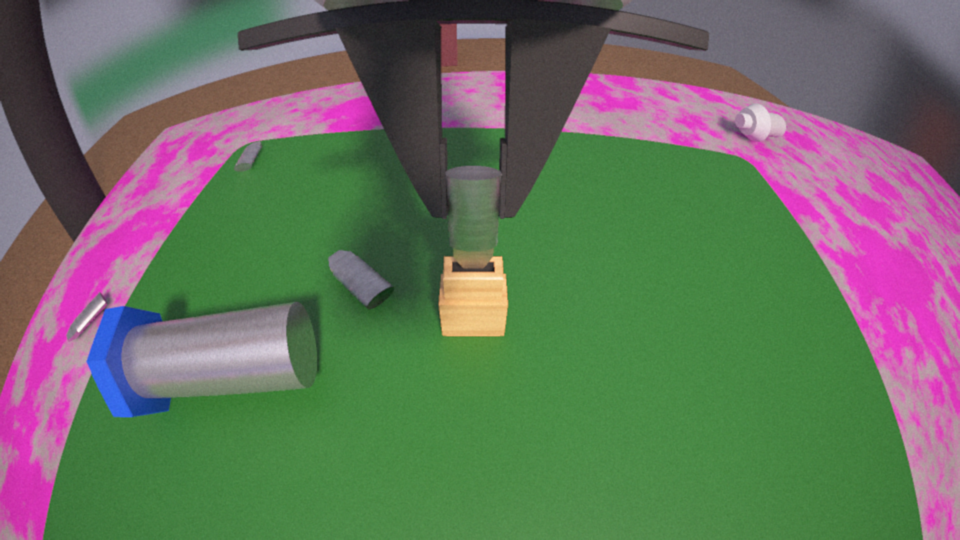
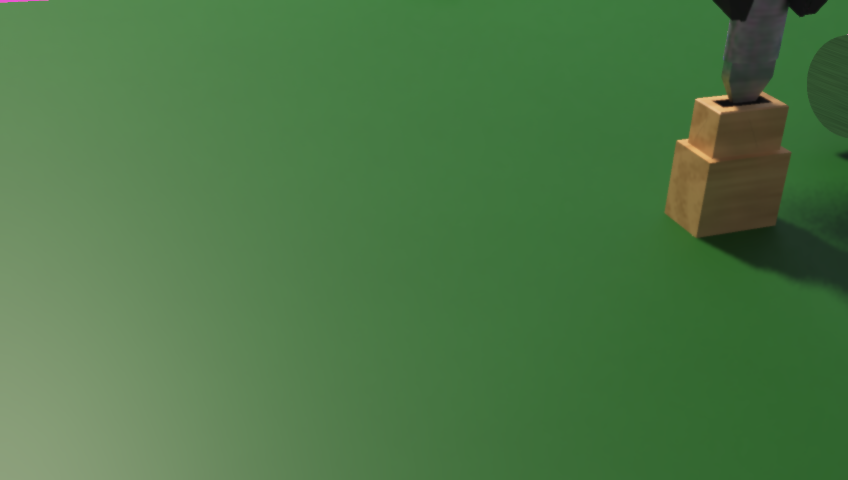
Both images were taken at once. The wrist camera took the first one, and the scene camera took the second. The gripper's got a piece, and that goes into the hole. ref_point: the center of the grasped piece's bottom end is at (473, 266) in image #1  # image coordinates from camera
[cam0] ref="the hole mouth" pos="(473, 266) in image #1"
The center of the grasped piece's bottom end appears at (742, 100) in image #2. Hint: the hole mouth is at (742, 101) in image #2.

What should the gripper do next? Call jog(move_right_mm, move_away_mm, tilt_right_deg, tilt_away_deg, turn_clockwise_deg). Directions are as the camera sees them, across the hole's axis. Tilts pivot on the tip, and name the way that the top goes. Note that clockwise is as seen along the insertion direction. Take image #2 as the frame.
jog(0.0, 0.0, 0, 0, 0)
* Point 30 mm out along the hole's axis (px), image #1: (473, 194)
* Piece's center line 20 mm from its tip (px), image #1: (473, 221)
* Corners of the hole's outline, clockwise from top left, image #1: (452, 261), (494, 261), (495, 272), (451, 272)
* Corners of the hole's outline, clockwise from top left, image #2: (711, 100), (760, 95), (773, 102), (723, 107)
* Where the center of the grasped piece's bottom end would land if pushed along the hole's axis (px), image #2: (742, 101)
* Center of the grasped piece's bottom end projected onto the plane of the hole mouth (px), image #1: (473, 266)
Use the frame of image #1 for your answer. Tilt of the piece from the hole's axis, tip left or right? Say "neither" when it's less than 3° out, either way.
neither
